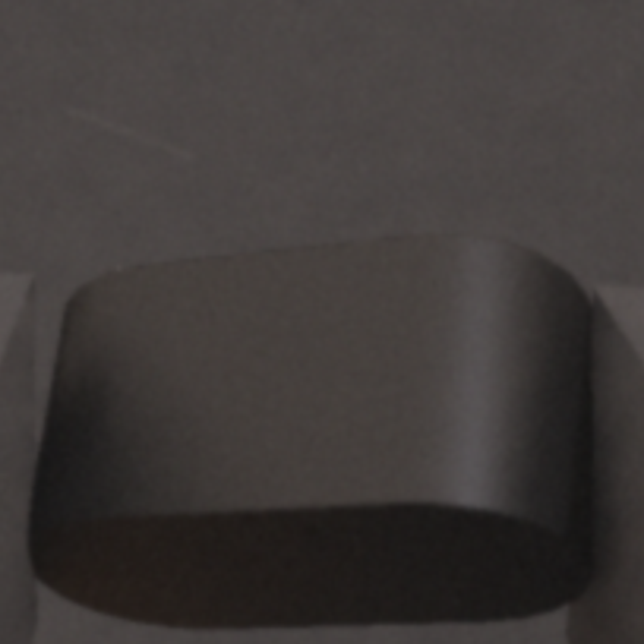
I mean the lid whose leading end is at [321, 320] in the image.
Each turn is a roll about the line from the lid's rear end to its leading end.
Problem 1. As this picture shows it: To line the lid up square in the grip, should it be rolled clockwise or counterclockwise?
Clockwise
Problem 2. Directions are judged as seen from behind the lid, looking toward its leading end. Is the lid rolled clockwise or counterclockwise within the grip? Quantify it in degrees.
22° counterclockwise
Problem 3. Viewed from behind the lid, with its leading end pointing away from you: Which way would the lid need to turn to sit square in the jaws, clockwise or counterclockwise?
Clockwise
